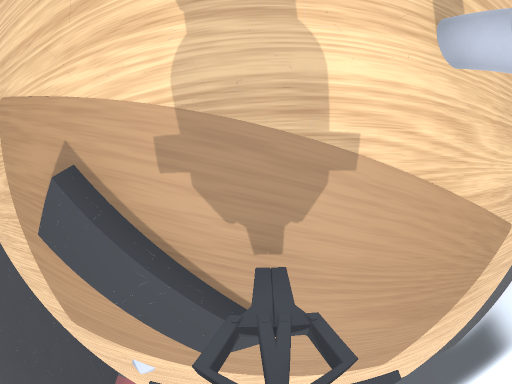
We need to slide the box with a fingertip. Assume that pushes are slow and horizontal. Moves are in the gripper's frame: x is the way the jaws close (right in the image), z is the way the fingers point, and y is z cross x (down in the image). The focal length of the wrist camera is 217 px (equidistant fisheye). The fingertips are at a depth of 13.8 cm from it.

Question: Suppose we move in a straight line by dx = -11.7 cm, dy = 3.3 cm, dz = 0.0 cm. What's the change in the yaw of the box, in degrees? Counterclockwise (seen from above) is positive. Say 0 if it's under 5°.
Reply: 0

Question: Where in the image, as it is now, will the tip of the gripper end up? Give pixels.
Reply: (132, 291)

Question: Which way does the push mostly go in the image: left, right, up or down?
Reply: left

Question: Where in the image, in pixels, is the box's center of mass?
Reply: (147, 290)

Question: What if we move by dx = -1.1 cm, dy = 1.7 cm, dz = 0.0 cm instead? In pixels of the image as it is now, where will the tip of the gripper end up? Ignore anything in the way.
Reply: (255, 289)

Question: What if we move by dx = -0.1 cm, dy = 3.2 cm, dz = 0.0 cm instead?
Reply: (267, 301)
